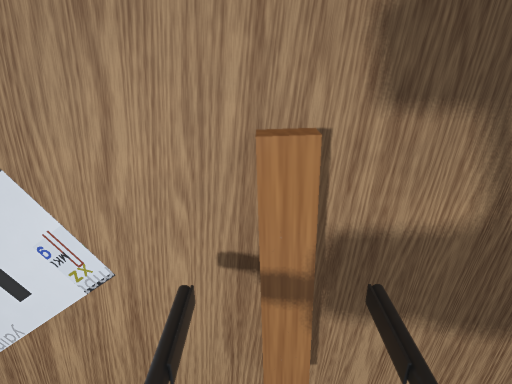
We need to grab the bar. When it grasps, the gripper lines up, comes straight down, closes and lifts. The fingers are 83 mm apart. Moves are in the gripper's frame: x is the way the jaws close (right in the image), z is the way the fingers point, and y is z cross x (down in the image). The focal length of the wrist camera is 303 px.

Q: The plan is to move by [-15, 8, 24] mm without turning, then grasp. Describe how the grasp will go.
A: It's held firmly, and lifts cleanly.

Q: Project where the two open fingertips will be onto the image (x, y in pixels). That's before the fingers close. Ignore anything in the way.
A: [177, 274] and [323, 273]
